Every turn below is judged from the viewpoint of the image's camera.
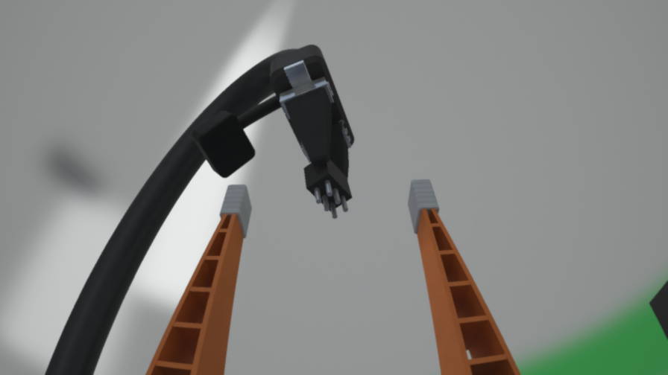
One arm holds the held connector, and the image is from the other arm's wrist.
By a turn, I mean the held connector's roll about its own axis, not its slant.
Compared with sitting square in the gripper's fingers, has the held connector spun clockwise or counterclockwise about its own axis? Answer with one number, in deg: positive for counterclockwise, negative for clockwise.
+17
